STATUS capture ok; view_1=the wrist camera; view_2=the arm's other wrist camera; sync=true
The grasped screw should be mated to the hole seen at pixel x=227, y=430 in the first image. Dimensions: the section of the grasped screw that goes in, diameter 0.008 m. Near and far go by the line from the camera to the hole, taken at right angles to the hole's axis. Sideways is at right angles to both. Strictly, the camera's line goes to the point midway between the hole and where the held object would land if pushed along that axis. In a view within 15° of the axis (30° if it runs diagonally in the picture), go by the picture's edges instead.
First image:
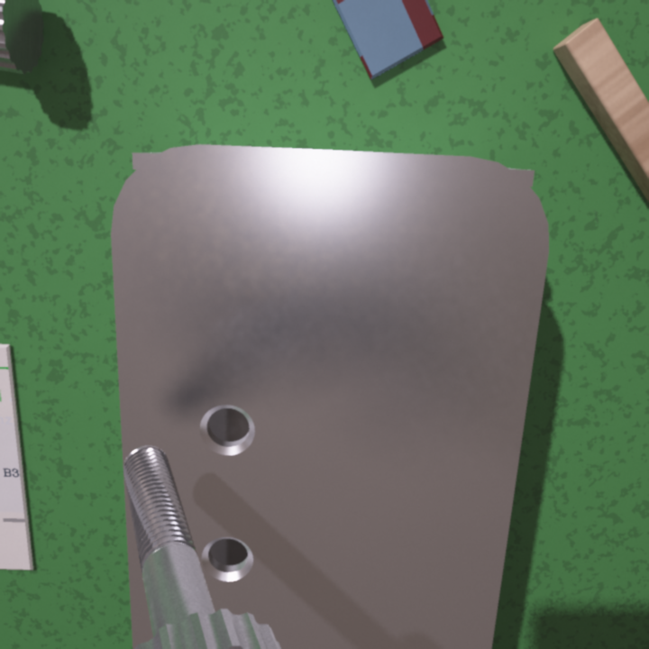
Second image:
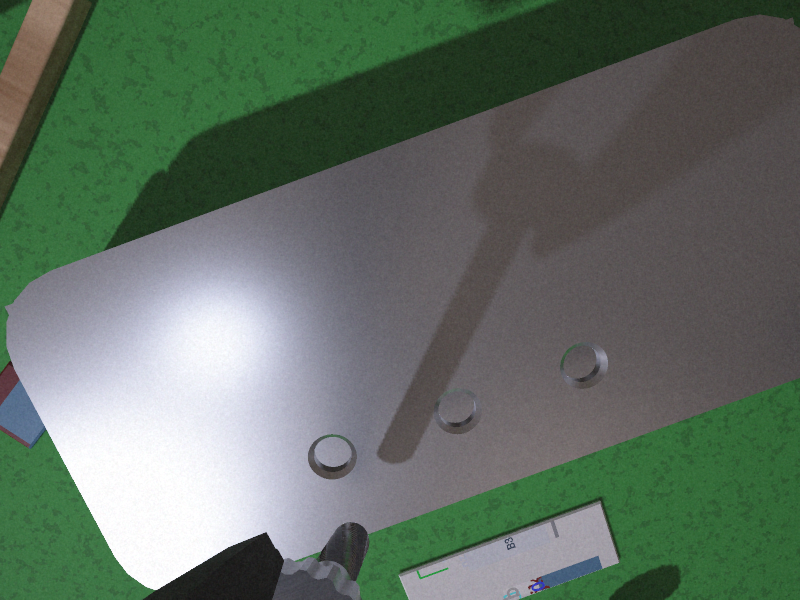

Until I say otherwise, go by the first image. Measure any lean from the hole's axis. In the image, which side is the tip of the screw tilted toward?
Left
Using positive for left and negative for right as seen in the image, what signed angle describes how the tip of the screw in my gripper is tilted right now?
21°
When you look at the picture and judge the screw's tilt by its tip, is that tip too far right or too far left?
The tip is too far left.
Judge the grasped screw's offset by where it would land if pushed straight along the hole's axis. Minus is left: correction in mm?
11.6 mm
